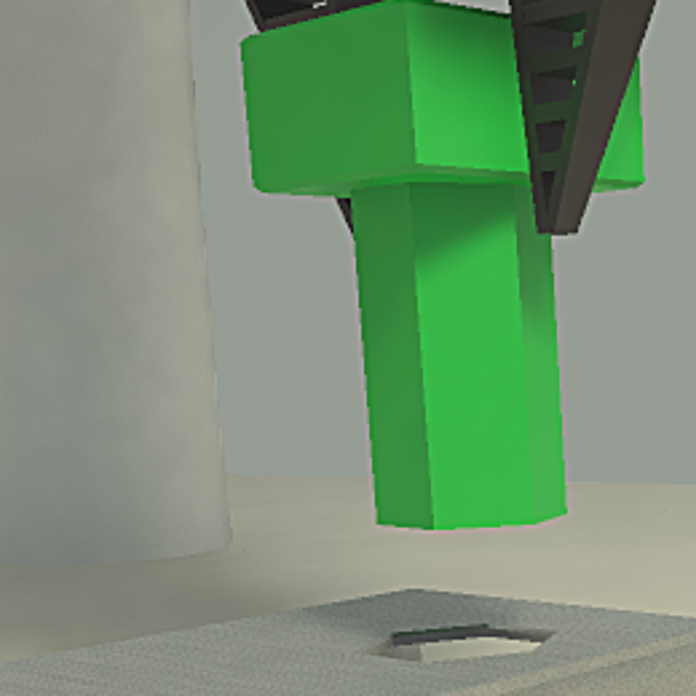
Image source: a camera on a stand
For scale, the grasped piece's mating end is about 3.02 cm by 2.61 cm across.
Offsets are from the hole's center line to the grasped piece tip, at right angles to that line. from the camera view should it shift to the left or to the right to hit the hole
to the left

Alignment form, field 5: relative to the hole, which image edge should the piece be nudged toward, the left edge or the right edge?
Left edge
